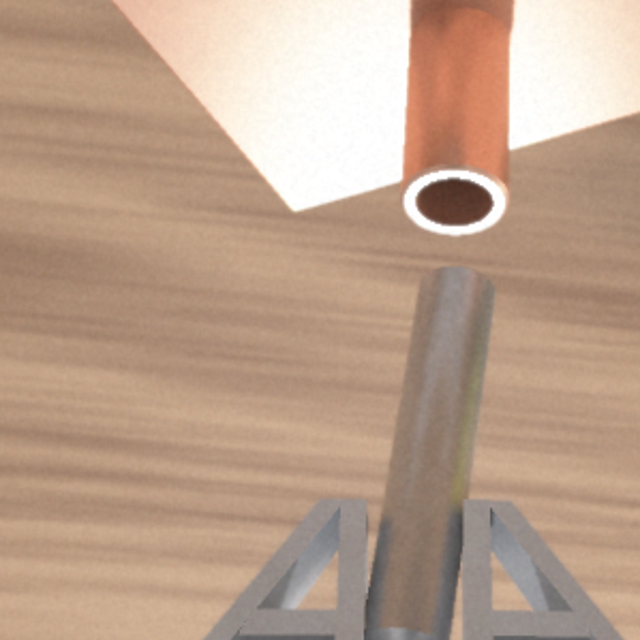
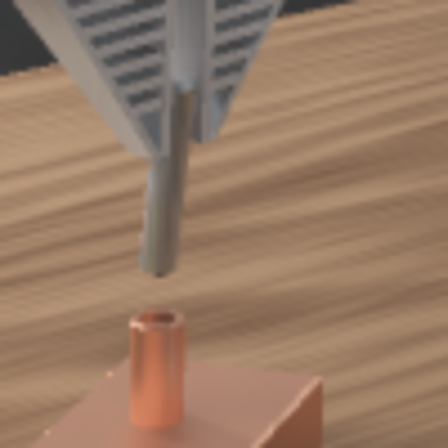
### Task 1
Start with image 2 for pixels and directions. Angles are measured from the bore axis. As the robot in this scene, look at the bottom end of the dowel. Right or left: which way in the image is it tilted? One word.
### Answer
left
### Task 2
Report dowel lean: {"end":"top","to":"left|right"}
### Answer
{"end":"top","to":"right"}
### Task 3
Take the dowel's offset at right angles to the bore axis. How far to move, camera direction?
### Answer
0.7 mm away from the camera.
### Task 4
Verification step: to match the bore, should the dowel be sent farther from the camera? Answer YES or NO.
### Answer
YES
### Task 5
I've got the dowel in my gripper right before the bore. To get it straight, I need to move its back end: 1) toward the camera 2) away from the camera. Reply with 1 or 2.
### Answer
1
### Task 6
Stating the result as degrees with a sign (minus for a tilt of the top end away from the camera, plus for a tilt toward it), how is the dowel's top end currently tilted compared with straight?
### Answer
-2°
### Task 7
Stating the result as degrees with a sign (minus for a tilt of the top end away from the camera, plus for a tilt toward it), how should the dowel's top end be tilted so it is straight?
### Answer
+2°
